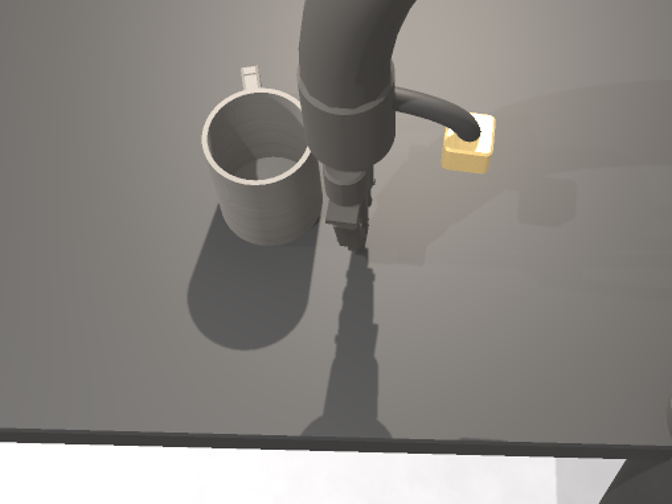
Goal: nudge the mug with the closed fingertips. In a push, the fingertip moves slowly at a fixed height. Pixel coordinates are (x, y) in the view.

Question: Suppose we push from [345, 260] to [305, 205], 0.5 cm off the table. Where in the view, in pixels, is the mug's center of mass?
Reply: [265, 165]

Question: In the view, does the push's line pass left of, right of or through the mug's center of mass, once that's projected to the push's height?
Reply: Right of it

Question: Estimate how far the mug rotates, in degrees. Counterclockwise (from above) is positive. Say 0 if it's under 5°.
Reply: 22
